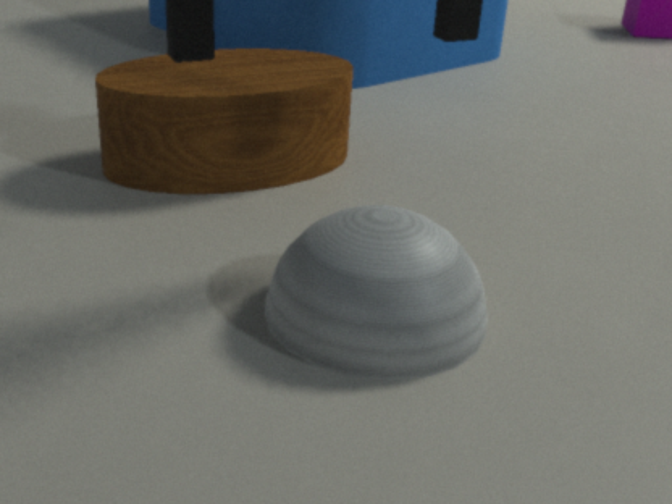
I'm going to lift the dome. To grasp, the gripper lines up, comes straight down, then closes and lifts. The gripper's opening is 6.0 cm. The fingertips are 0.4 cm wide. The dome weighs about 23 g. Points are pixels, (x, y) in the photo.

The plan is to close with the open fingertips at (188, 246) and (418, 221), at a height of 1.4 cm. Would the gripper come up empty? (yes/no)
yes
